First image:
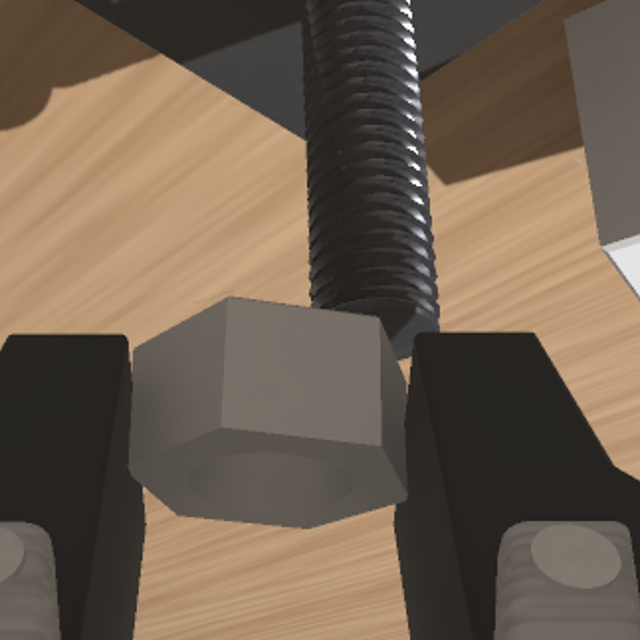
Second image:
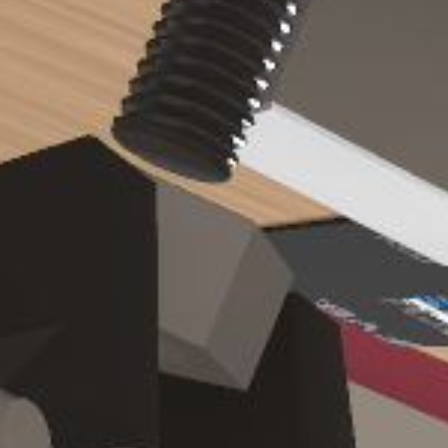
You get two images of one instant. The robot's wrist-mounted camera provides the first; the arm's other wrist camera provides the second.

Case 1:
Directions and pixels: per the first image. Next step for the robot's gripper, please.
Swing the grasped component's rear end 2° right, pivoting on its leading end. Move the grasped component 8.6 mm right and 10.6 mm away from the camera. Then push it straight on.
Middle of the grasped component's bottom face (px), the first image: [273, 363]
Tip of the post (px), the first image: [375, 337]
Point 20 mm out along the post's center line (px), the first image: [387, 550]
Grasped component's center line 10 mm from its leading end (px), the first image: [269, 481]
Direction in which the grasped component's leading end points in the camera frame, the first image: [0.04, -0.91, 0.41]
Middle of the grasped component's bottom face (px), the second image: [168, 213]
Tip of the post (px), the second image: [169, 156]
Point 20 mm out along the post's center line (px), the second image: [81, 366]
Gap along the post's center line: 7.6 mm
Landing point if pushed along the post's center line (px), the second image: [203, 128]
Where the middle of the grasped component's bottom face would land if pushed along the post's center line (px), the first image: [272, 280]
